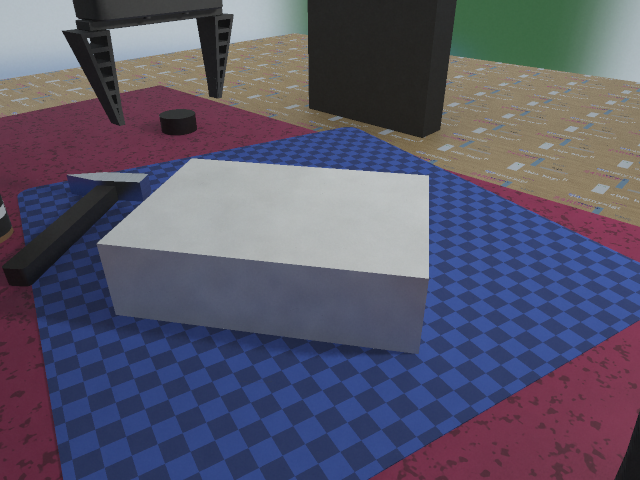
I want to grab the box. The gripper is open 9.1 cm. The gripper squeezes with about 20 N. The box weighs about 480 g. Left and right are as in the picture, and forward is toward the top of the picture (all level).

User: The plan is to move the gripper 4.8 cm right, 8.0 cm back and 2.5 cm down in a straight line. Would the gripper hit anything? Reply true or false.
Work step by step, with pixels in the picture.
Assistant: Path of the gripper's tip: [170, 109] to [215, 177]
Height above the table: 11.2 cm to 8.7 cm
Nothing is in the way.
Answer: false
